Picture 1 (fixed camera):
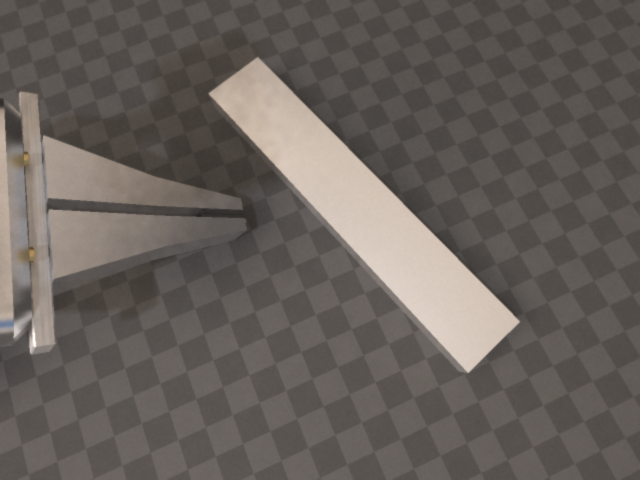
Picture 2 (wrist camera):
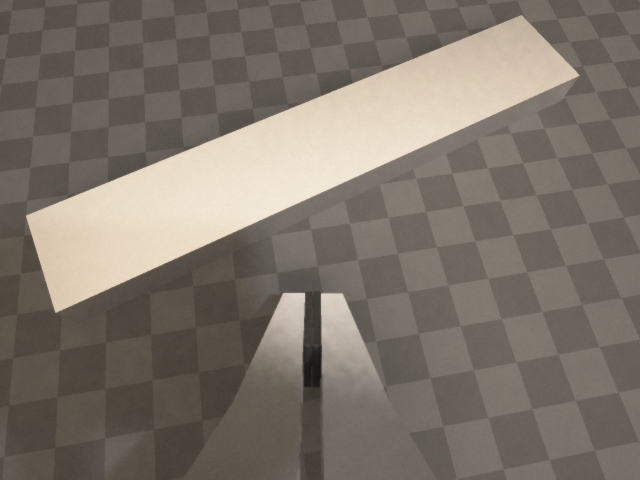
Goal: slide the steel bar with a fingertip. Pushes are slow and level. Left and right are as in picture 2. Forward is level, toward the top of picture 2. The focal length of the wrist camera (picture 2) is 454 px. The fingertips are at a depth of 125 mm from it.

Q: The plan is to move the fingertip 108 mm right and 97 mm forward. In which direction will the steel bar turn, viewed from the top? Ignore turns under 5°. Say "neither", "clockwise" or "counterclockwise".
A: neither

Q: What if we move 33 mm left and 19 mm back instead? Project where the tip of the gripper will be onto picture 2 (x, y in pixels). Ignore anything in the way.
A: (185, 383)

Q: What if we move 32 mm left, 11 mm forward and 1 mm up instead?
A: (199, 273)

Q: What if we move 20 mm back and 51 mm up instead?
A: (312, 353)
